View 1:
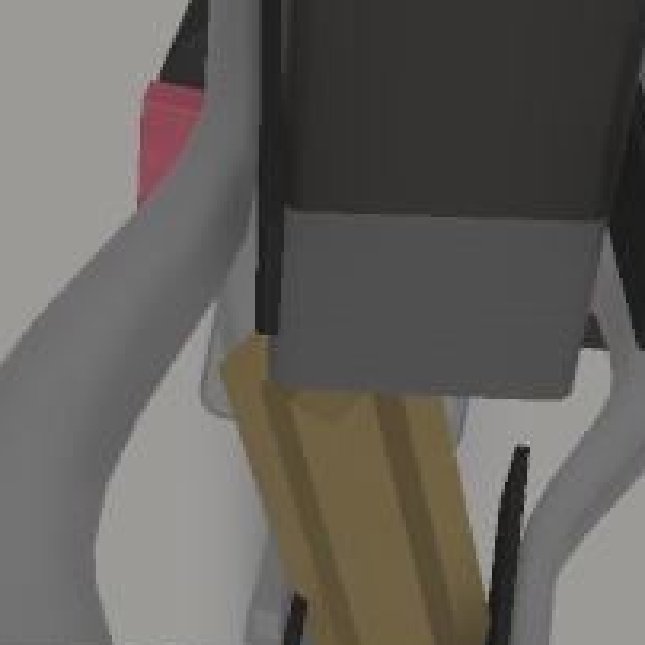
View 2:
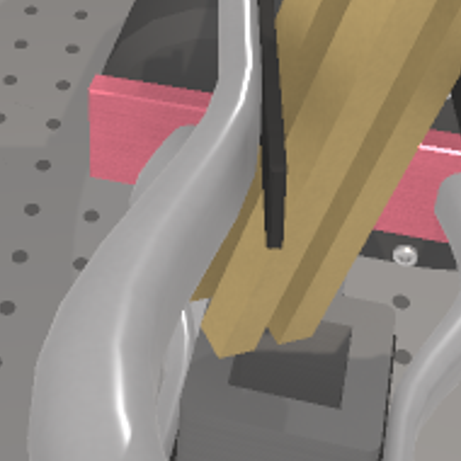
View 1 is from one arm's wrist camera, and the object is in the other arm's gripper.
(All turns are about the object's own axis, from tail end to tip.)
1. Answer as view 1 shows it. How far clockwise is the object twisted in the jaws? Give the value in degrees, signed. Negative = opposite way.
28
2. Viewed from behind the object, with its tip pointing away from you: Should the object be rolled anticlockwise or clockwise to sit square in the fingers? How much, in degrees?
28° clockwise
